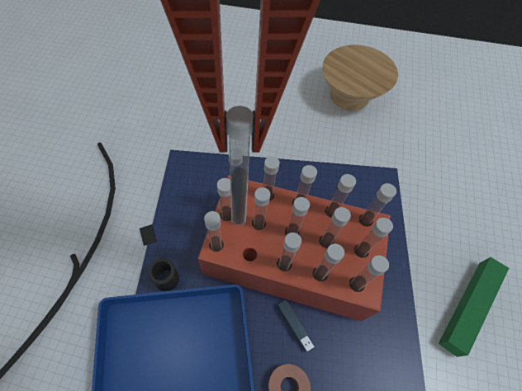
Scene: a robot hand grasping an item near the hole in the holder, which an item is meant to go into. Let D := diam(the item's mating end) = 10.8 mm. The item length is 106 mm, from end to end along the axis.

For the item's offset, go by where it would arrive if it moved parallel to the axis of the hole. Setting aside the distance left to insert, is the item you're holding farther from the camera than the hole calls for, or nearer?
Nearer
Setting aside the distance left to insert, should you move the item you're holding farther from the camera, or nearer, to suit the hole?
Farther
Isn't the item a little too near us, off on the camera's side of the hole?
Yes
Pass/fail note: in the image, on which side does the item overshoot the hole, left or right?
Left
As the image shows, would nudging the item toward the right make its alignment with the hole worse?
No
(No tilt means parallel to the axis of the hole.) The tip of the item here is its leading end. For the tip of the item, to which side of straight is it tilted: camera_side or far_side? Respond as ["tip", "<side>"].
["tip", "camera_side"]
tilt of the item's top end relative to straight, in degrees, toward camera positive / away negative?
-2°
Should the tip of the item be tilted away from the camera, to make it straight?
Yes
